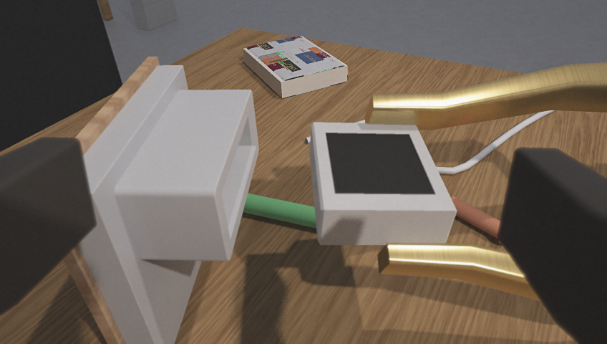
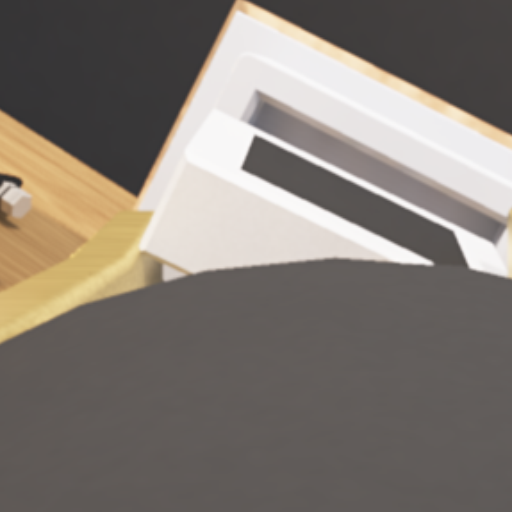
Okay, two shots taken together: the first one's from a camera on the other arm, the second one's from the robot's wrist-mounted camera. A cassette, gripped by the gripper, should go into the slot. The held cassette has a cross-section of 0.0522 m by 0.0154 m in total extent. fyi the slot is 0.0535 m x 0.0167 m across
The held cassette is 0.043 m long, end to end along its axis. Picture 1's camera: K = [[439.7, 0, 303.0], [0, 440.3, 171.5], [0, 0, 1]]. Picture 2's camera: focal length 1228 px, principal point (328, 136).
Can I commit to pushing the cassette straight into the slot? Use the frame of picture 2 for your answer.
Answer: No. Tilt the cassette's rear end 3 degrees to the left and 7 degrees toward the top of the picture, pivoting on its leading end. Move the cassette 4 mm to the right. Then guide it straight in.

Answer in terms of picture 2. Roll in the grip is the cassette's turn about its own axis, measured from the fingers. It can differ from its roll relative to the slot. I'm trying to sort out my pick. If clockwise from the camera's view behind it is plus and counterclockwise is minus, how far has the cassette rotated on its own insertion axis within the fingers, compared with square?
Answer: 27°
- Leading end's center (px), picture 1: (314, 177)
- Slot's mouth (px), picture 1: (241, 166)
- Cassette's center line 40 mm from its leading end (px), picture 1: (422, 178)
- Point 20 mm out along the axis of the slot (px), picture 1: (295, 166)
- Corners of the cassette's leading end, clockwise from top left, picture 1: (311, 125), (320, 209), (317, 240), (309, 153)
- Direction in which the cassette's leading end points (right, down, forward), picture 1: [-1.00, -0.01, -0.06]
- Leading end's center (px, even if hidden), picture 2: (334, 216)
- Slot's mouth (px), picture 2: (363, 201)
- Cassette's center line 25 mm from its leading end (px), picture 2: (334, 253)
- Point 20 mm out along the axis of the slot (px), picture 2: (359, 210)
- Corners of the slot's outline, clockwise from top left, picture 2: (258, 98), (508, 226), (468, 304), (219, 176)
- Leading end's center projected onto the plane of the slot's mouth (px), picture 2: (342, 203)
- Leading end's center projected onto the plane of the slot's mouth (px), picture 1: (241, 176)

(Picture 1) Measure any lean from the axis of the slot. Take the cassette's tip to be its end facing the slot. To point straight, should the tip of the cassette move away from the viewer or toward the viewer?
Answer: away
